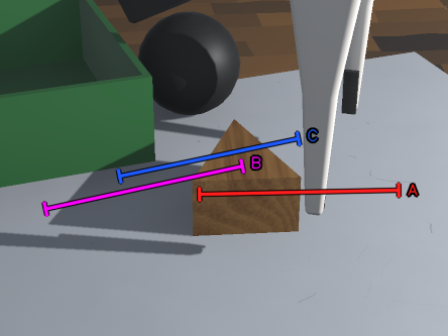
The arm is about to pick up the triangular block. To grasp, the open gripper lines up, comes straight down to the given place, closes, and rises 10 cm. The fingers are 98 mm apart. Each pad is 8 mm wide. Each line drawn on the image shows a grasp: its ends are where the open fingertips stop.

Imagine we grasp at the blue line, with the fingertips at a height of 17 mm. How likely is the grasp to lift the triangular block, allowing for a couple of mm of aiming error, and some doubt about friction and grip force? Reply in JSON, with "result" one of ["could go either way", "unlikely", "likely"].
{"result": "likely"}
